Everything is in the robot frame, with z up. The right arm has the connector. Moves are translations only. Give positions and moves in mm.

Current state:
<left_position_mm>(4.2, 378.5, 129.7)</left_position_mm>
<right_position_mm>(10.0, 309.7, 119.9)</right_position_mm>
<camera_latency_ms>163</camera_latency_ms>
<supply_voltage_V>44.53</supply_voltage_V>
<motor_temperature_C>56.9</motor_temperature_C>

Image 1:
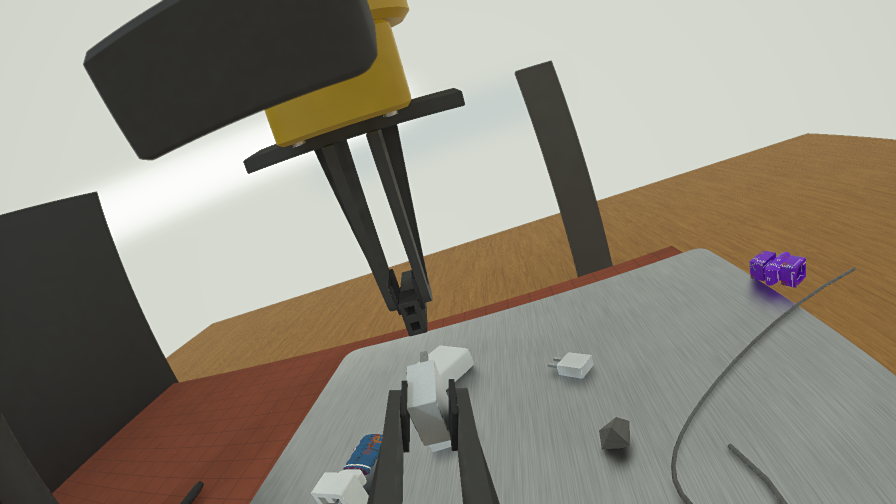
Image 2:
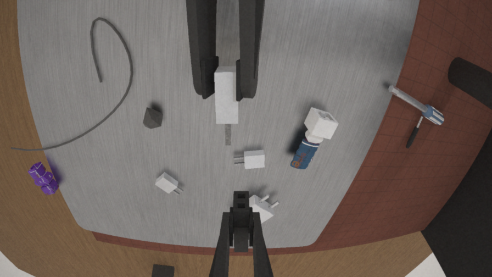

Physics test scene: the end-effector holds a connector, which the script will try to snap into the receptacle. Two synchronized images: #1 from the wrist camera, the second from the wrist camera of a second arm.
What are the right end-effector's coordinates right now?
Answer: (10.0, 309.7, 119.9)

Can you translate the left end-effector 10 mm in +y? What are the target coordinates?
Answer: (4.2, 388.5, 129.7)
